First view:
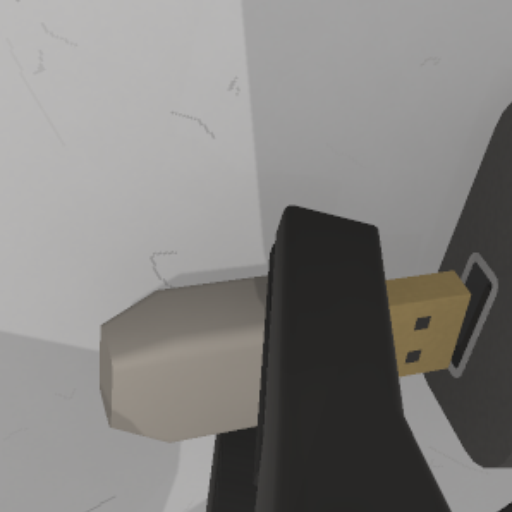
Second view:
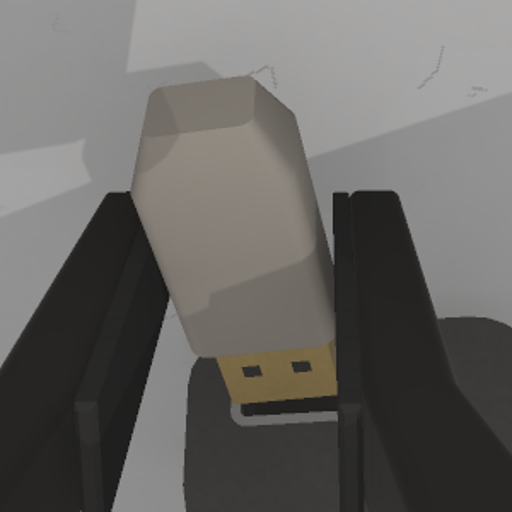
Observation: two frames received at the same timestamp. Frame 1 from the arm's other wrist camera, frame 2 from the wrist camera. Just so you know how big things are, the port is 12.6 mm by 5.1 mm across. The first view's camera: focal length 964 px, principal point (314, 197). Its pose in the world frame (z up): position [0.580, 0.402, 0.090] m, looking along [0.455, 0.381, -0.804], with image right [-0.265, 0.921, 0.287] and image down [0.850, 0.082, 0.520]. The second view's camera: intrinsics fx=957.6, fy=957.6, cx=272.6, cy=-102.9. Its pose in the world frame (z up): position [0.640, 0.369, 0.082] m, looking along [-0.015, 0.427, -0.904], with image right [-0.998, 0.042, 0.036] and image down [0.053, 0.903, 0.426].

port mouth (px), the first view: (465, 315)
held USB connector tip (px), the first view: (452, 319)
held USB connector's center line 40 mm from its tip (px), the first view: (114, 375)
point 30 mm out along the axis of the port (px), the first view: (222, 305)
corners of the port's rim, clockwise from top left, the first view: (474, 259), (493, 285), (456, 370), (440, 343)
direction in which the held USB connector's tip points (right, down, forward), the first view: [0.93, -0.10, 0.37]
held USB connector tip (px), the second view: (287, 381)
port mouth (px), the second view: (298, 392)
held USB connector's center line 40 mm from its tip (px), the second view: (201, 112)
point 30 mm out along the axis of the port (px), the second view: (288, 179)
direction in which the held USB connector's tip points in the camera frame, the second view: [0.20, 0.85, 0.49]
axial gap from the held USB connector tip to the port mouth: 1.2 mm
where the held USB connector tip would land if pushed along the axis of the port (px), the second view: (287, 388)
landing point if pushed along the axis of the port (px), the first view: (461, 320)
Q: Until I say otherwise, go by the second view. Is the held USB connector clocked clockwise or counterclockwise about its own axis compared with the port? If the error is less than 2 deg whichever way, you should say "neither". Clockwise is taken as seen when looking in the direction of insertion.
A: clockwise
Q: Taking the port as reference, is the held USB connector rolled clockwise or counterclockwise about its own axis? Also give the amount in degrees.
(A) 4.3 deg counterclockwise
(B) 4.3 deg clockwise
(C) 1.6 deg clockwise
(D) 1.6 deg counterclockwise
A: B
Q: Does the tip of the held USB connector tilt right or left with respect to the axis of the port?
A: right
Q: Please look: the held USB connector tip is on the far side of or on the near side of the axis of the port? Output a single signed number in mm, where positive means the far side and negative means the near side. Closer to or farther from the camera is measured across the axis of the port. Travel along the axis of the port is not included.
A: 0.5
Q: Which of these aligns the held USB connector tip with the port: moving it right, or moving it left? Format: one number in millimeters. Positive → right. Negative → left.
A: 1.1
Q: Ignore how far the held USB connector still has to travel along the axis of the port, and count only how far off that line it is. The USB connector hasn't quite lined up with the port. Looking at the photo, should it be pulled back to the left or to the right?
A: It should be pulled back to the right.
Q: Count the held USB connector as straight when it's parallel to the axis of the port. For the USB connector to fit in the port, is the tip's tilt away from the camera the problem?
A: Yes
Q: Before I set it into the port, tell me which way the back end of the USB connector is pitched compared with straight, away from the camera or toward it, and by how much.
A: Toward the camera by 4.7°
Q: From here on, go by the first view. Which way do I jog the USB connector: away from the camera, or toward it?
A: toward
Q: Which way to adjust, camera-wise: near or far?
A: Near.
